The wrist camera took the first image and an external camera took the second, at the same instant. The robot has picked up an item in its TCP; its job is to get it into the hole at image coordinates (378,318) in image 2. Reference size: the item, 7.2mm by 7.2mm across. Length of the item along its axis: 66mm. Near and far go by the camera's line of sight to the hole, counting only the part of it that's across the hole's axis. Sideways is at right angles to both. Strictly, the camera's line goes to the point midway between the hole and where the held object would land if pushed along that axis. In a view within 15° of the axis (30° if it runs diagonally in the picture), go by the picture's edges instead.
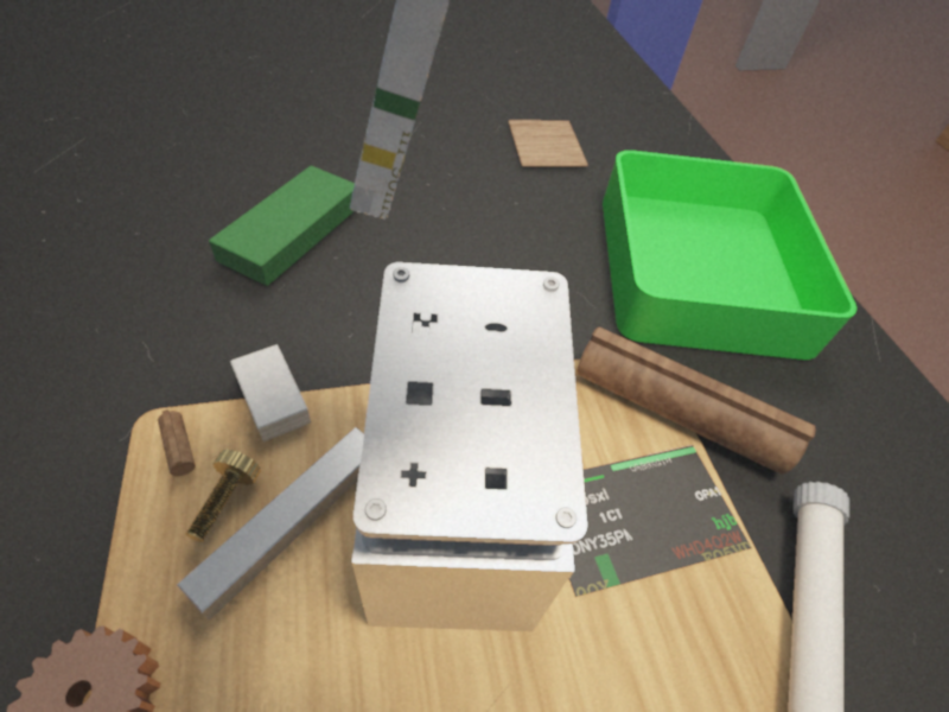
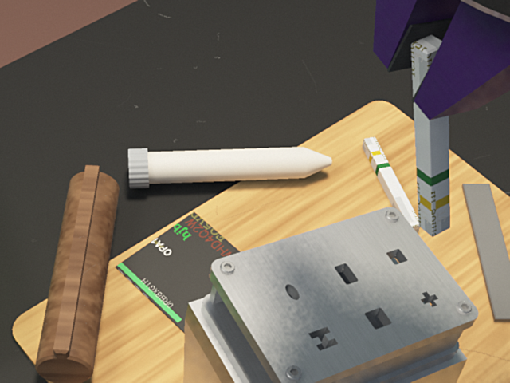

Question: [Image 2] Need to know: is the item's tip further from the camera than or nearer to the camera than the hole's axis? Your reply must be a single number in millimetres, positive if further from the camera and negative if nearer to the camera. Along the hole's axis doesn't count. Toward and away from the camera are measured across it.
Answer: -11.8

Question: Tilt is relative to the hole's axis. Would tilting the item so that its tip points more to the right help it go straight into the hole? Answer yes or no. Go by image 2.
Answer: no

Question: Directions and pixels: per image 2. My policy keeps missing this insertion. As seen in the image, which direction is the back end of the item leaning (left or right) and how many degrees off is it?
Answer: Left, 20 degrees

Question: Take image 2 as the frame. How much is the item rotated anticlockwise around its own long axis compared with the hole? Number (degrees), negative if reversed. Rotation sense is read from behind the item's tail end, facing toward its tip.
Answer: 1
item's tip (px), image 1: (369, 205)
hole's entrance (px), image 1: (419, 393)
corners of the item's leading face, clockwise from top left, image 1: (355, 192), (385, 201), (384, 218), (352, 210)
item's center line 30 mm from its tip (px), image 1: (410, 47)
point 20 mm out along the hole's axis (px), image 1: (419, 357)
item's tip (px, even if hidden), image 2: (434, 227)
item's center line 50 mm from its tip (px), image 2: (430, 92)
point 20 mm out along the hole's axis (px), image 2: (393, 284)
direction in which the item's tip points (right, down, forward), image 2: [0.14, 0.77, 0.62]
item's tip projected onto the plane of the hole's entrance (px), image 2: (377, 345)
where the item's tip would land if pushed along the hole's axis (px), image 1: (387, 369)

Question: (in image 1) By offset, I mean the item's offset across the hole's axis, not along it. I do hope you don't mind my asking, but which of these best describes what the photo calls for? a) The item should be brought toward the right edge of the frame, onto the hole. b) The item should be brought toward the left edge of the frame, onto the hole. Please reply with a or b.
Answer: a

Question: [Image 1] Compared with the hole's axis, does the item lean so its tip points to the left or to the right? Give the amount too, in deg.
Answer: left, 17°

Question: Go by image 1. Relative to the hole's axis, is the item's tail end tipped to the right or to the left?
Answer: right
